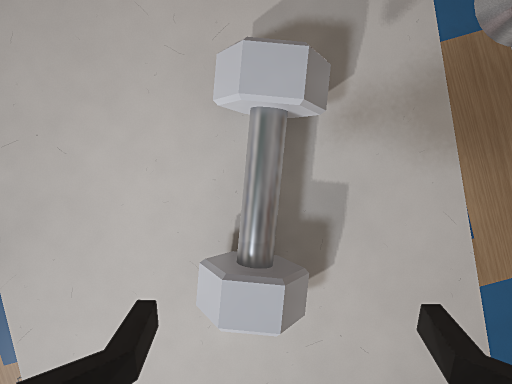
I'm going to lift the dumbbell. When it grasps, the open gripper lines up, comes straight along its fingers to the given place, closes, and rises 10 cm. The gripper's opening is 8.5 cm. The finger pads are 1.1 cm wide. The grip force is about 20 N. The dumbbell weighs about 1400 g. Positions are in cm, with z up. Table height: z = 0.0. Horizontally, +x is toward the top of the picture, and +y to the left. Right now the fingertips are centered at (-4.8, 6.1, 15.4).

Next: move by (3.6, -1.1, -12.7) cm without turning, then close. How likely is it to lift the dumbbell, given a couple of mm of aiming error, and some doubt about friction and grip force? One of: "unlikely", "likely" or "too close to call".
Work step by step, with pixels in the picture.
Open fingertips: (226, 184) and (355, 186)
Their height above the table: 2.7 cm
Way in: clear.
The fingers overlap it by 1.8 cm from their tips.
Width at the pads: 2.3 cm
Once gripped, the pads press on it head-on.
Weight: about 1400 g
Center of mass: (261, 187)
The pads can hold that.
Answer: likely

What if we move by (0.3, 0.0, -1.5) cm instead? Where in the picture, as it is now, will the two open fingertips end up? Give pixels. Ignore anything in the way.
(168, 290) and (401, 293)

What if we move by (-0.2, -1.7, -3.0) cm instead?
(218, 289) and (427, 292)

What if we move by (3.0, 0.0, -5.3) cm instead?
(187, 204) and (371, 206)

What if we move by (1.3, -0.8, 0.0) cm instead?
(182, 275) and (445, 279)

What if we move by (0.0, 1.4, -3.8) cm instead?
(150, 278) and (348, 281)

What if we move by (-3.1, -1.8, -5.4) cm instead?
(227, 332) and (406, 335)

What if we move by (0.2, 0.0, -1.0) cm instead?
(165, 297) and (406, 301)
